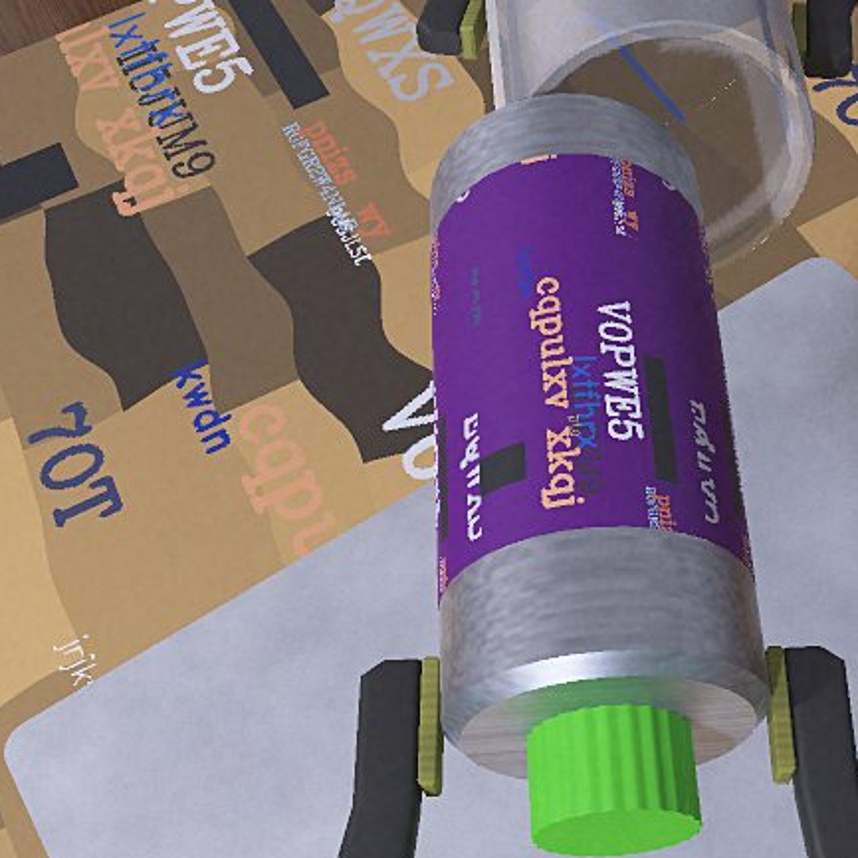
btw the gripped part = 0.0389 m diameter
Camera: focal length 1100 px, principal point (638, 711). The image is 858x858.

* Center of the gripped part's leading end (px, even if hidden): (565, 202)
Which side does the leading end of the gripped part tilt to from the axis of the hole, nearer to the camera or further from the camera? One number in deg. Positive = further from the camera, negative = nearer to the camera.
0.0
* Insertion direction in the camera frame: [-0.12, -0.92, 0.37]
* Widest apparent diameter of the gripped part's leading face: 240 px
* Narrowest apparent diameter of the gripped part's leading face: 192 px
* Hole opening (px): (659, 172)
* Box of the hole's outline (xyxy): [524, 45, 794, 273]
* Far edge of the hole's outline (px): (669, 271)
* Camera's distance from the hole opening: 18.2 cm
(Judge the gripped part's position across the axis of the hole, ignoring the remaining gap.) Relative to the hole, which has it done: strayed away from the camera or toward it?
toward
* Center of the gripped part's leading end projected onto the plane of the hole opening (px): (562, 178)
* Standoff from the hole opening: 5 mm
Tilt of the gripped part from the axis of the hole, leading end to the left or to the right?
Right
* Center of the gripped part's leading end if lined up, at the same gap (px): (663, 196)
